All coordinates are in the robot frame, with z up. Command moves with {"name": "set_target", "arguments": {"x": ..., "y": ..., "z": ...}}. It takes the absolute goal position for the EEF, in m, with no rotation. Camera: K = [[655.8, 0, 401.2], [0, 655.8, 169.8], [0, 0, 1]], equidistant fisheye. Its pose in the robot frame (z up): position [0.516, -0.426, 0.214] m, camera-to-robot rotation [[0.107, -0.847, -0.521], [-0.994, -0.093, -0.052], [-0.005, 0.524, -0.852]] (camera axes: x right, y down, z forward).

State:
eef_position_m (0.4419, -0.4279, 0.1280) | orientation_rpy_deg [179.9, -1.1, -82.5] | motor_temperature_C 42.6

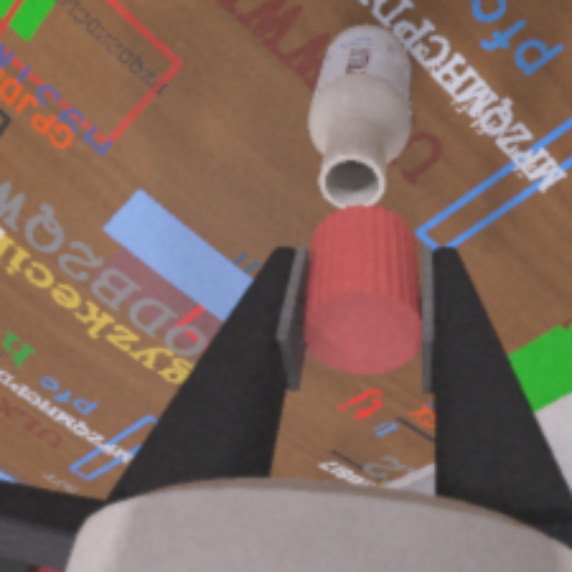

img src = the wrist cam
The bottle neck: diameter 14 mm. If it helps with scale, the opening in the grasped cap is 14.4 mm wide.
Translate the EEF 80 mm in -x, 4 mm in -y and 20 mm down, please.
{"name": "set_target", "arguments": {"x": 0.3619, "y": -0.4319, "z": 0.1080}}
